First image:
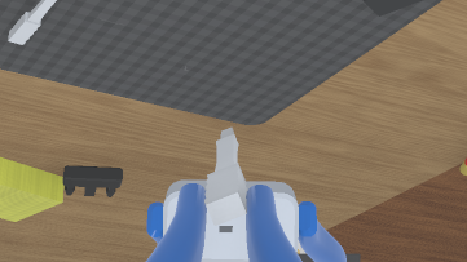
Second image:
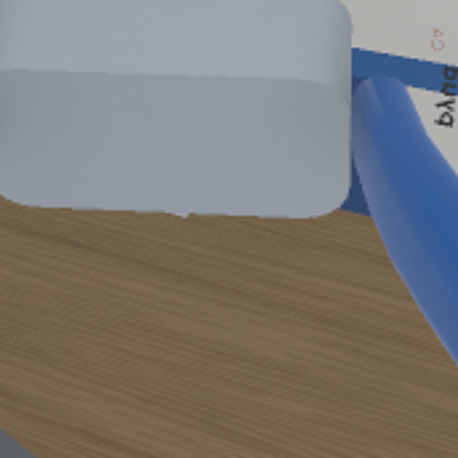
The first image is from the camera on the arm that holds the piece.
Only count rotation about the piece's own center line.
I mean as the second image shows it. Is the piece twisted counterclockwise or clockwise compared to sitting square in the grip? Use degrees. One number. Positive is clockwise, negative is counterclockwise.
+23
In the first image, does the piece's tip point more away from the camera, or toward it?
Away
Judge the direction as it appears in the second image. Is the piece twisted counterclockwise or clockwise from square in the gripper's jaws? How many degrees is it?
Clockwise, 23°
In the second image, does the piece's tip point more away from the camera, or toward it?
Toward
